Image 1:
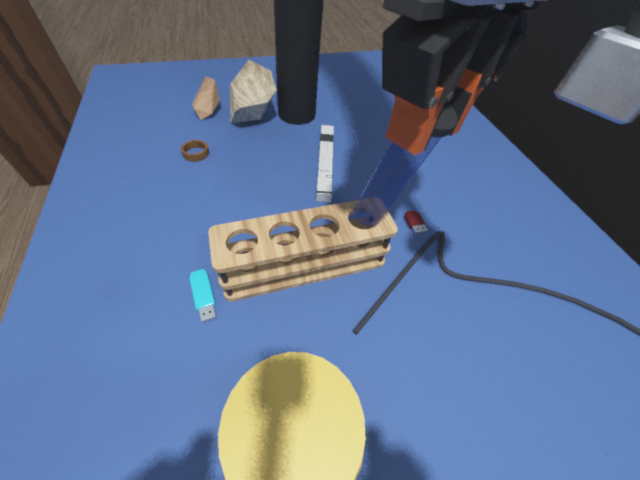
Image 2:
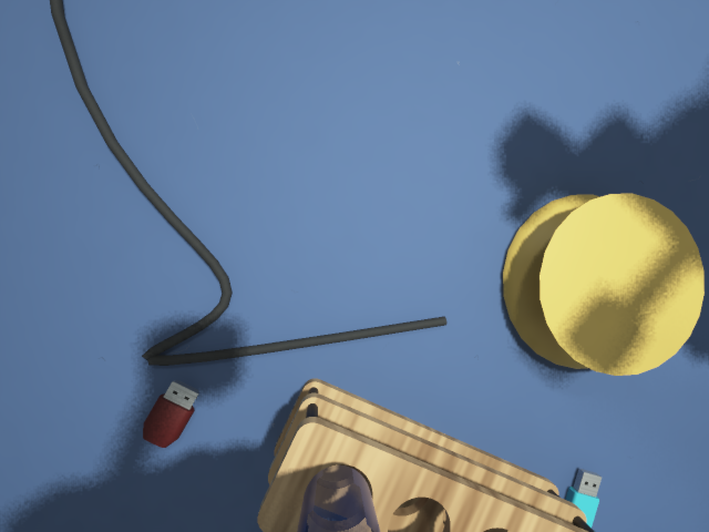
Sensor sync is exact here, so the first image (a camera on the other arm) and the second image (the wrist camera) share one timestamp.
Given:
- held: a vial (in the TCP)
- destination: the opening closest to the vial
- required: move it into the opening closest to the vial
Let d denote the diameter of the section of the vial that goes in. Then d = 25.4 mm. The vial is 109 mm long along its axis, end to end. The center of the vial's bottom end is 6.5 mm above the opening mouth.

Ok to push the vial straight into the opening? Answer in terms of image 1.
Not yet. Swing the vial's tail end 12° left and 5° away from the camera, pivoting on its tip. Move the vial 3.1 mm left and 0.6 mm away from the camera. Then slide it straight in.
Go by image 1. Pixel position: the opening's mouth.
(362, 218)
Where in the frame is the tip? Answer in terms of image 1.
(366, 214)
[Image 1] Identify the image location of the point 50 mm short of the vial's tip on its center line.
(390, 177)
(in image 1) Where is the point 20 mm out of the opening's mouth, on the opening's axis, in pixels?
(366, 202)
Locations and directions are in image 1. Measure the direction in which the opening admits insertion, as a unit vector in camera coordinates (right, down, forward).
[-0.06, 0.61, 0.79]
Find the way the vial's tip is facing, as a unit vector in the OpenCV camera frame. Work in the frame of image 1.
[-0.22, 0.48, 0.85]
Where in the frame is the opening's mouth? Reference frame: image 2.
(339, 497)
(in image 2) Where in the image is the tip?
(337, 501)
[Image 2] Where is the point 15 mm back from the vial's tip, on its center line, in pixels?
(337, 520)
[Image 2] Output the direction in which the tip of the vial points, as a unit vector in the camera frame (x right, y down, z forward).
[-0.09, 0.22, 0.97]
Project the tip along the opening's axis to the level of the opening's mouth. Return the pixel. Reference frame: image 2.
(336, 490)
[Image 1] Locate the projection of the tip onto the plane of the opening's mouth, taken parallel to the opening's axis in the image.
(365, 219)
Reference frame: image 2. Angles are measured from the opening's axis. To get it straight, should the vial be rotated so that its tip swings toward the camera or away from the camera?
Toward the camera
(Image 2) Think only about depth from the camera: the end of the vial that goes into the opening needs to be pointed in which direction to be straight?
Toward the camera
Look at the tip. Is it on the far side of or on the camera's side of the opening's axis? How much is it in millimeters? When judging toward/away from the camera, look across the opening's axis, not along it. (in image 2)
camera's side, 3.0 mm
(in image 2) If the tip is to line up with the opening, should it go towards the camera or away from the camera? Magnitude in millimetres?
away, 3.0 mm
